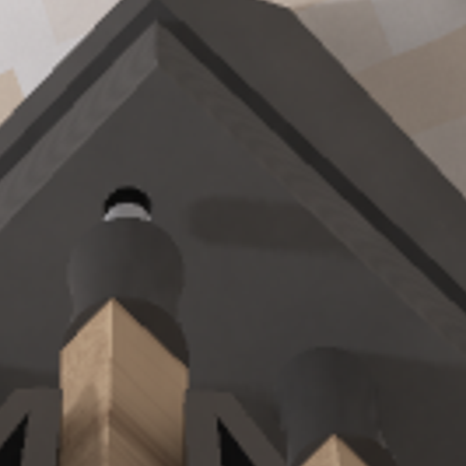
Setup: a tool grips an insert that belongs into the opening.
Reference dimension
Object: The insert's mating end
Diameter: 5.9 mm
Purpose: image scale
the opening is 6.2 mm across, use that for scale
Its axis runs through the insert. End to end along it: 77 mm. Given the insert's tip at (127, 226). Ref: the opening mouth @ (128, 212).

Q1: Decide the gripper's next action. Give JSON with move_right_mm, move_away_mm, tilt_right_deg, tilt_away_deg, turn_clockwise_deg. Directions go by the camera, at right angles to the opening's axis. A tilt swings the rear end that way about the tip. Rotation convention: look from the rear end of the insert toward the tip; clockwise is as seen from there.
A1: {"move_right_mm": 0.1, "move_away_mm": -0.1, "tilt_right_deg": 0, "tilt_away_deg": 0, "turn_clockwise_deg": 0}
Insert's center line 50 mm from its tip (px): (122, 422)
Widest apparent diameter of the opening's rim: 50 px
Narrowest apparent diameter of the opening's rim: 50 px
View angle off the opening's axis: 20 degrees
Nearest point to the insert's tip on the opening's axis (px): (127, 226)
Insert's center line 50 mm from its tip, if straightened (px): (123, 421)
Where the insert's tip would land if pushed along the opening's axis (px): (127, 213)
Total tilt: 0 degrees
